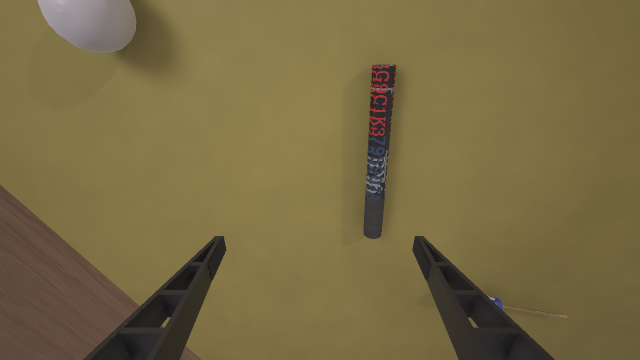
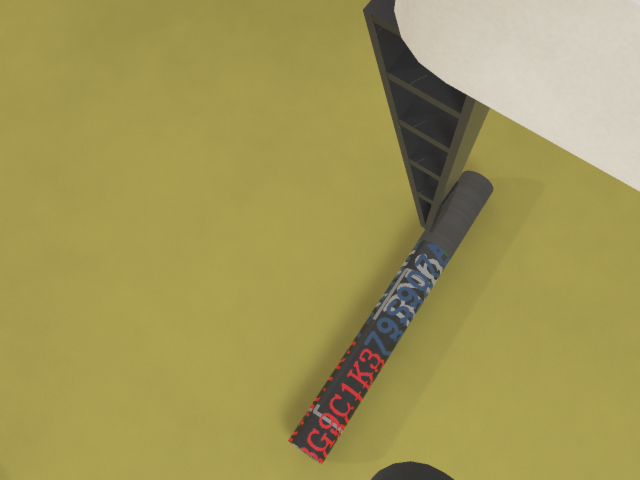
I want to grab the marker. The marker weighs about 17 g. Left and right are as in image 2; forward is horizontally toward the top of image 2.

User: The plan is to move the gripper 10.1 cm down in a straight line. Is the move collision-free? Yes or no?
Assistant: No
